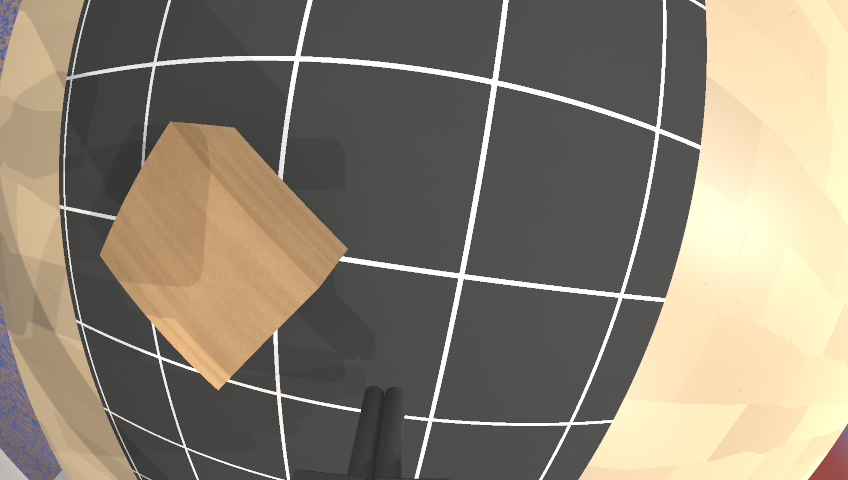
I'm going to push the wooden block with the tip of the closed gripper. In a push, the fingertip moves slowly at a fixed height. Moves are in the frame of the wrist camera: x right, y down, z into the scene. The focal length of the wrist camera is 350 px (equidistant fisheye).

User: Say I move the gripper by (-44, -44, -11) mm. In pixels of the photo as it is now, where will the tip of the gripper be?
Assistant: (227, 259)

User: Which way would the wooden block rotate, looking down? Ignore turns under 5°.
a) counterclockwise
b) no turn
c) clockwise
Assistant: b

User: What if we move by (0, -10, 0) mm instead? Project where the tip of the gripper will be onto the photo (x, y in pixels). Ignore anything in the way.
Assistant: (384, 370)

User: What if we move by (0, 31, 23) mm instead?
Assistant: (394, 441)
